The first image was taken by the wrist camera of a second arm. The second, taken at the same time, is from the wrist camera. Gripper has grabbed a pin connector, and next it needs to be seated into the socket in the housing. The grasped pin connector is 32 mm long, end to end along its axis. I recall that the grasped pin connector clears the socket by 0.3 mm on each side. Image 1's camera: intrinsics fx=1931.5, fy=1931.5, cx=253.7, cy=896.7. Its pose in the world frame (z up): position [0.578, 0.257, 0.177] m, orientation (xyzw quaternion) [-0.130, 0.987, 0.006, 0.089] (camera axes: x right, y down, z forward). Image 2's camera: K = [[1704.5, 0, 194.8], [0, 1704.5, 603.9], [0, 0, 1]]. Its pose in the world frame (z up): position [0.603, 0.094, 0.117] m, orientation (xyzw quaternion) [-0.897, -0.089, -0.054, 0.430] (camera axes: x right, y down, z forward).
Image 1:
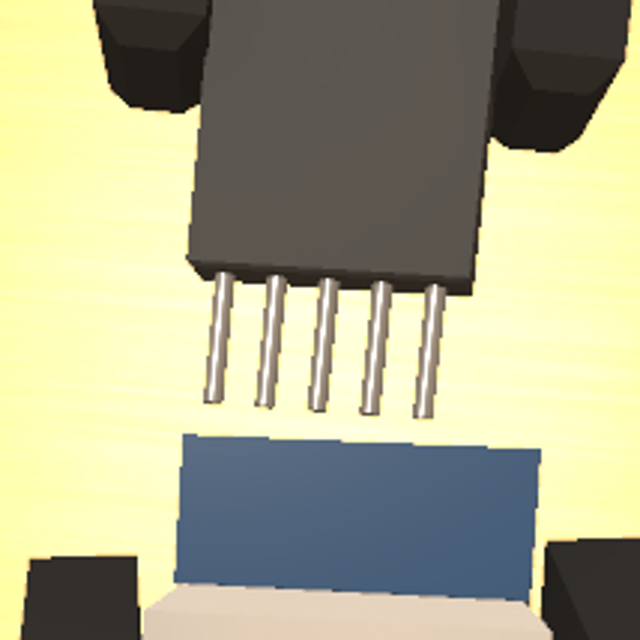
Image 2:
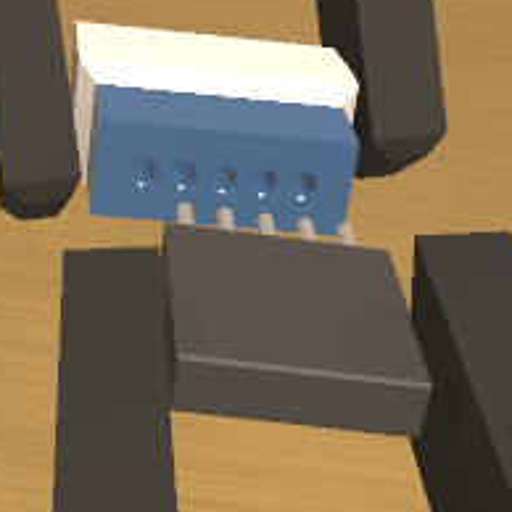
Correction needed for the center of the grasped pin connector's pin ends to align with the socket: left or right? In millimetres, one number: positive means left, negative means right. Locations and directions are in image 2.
2.4
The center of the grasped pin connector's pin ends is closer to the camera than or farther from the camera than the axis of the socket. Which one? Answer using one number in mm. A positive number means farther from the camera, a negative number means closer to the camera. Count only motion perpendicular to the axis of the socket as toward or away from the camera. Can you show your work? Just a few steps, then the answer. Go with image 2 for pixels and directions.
Image 2: tip at [264, 220], socket at [224, 179]
Image 1: tip at [316, 410], socket at [365, 451]
Let g be the gap along the axis, d the offset away from image 2's camera, and s the offset to the right in image 2
s ≈ 2.4 mm
In image 2 it looks 4.2 mm out along the axis: 0.38 g + 0.93 d - 0.02 s = 4.2
In image 1 it looks 2.4 mm out along the axis: 0.99 g - 0.14 d + 0.04 s = 2.4
Solving: g = 2.8 mm, d = 3.4 mm
So: 3.4
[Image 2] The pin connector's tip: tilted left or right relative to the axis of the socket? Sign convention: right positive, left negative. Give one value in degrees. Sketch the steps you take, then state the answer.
Tip at [264, 220]
30 mm back along its center line: [297, 384]
If it were straight, that would be at [313, 384]
The difference has a component of 15.3 px left
At about 13.99 px/mm, that's 15.3 / 13.99 = 1.1 mm
Its rear end leans asin(1.1 / 30) = 2° that way, so its tip points right
So: 2
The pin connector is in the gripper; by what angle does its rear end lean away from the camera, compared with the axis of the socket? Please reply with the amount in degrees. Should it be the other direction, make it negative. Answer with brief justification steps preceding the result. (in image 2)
If it were straight, the pin connector would be seen about 24° from end-on
It's seen about 23° from end-on
Its rear end leans 24 - 23 = 1° closer to the camera, so its tip points farther from the camera
So: -1
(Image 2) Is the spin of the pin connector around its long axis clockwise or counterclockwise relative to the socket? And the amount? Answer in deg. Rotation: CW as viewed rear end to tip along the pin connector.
2 deg clockwise
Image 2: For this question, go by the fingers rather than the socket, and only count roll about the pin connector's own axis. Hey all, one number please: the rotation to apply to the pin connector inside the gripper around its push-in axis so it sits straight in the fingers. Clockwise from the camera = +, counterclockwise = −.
-10°
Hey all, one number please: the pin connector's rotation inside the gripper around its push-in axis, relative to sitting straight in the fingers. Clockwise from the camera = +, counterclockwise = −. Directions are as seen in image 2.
10°
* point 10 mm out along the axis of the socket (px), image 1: [375, 293]
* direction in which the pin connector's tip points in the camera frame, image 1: [-0.10, 0.99, 0.09]
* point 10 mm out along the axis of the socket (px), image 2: [236, 225]
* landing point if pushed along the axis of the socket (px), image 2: [260, 207]
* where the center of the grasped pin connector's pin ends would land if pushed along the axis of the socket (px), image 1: [314, 454]
